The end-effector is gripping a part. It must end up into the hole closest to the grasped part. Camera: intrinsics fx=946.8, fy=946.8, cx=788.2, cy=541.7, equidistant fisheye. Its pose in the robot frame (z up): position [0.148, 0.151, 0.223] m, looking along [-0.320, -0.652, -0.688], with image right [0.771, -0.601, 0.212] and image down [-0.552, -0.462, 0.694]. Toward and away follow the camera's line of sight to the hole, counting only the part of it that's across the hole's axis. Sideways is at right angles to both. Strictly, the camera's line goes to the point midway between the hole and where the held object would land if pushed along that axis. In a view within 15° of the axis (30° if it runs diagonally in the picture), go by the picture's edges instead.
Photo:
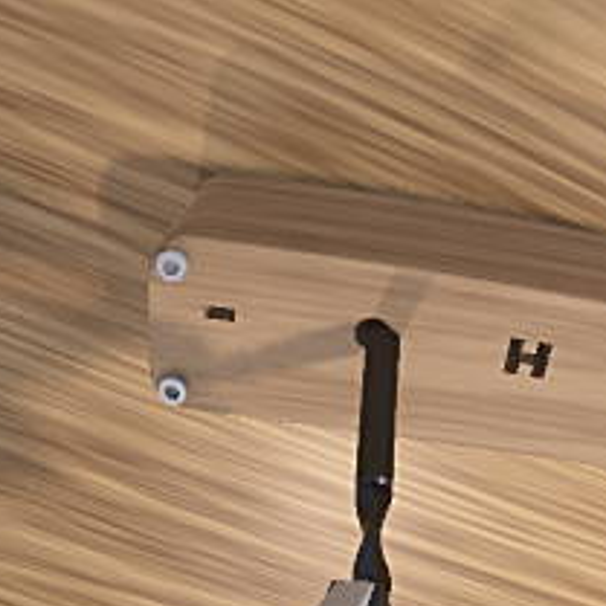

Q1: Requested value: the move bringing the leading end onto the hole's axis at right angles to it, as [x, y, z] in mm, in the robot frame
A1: [-1.7, 1.7, 0.0]

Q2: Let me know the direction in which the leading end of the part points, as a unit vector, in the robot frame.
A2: [0.23, 0.24, -0.94]

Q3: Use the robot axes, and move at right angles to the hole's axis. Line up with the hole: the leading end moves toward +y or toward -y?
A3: +y

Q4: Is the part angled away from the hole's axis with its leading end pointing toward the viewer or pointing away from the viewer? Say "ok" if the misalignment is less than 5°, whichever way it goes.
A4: toward
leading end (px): (383, 336)
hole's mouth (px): (372, 334)
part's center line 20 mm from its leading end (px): (377, 425)
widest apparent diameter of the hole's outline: 36 px
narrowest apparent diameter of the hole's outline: 31 px
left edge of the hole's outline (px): (355, 330)
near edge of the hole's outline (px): (376, 319)
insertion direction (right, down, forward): [-0.21, -0.69, 0.69]
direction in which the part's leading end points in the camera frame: [-0.17, -0.89, 0.42]
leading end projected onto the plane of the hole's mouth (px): (384, 333)
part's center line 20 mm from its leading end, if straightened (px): (369, 398)
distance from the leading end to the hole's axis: 2.4 mm
